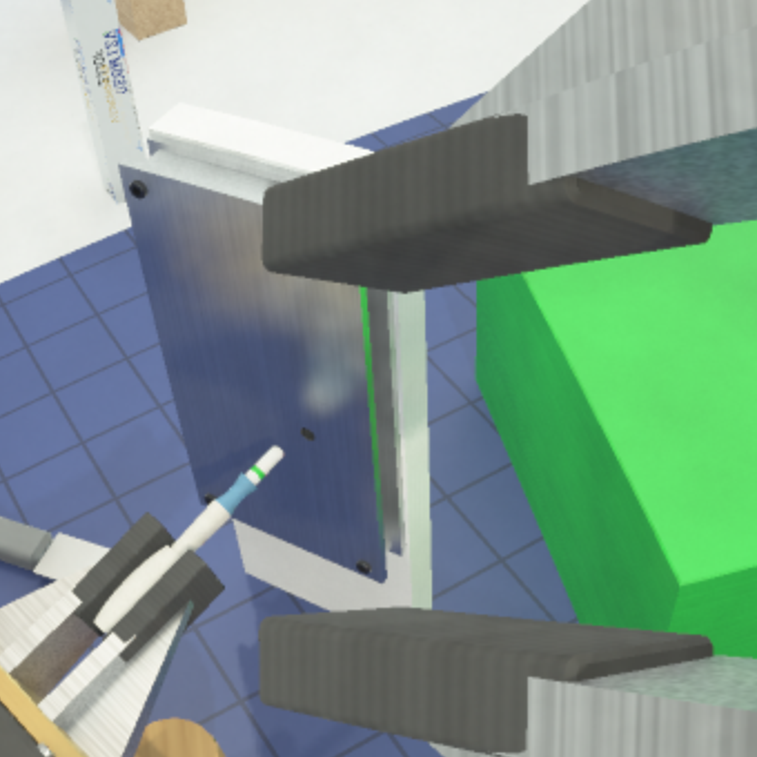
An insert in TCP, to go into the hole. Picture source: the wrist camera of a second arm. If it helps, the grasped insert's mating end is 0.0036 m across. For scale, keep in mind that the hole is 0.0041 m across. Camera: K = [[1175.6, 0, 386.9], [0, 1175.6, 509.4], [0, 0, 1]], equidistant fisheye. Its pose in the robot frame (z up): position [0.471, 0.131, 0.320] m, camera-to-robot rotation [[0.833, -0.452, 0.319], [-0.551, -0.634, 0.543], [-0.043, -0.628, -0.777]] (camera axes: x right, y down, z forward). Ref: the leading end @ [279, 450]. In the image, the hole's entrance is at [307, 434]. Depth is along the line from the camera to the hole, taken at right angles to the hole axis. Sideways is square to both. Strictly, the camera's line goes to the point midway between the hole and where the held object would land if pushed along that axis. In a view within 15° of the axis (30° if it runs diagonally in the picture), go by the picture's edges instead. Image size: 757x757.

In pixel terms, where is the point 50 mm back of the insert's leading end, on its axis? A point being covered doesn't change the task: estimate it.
[137, 596]
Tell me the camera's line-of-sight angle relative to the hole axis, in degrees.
57°
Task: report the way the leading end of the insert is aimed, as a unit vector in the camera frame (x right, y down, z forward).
[0.67, -0.71, 0.22]
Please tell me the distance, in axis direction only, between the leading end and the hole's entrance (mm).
9 mm
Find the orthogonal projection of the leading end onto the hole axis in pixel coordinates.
[289, 457]
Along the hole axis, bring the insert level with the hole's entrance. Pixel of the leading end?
[298, 427]
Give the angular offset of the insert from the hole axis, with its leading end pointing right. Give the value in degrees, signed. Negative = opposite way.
6
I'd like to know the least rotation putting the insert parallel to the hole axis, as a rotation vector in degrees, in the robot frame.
[-7, 13, 15]
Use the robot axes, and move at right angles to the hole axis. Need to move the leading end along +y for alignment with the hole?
no
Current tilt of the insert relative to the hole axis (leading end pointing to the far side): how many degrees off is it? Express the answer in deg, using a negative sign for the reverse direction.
-20
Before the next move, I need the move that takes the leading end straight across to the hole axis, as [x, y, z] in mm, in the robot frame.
[1.2, -2.4, -1.3]
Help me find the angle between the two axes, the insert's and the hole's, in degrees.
21°
